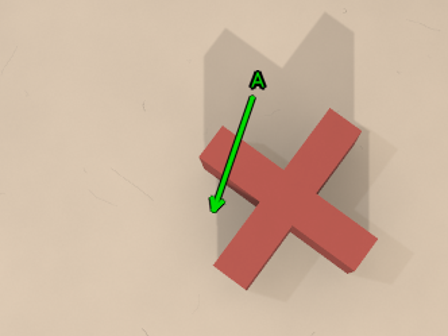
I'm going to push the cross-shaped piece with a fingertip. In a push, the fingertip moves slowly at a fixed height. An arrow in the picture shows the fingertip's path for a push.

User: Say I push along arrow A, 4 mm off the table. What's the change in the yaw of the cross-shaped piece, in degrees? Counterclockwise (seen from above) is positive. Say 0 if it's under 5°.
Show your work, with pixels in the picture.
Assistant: The push goes from (252, 97) to (213, 210).
In the picture, it goes mostly down.
The center of mass is at (287, 202).
The push's line passes left of the center of mass.
Pushing down, left of the center of mass, turns it counterclockwise.
Answer: 47
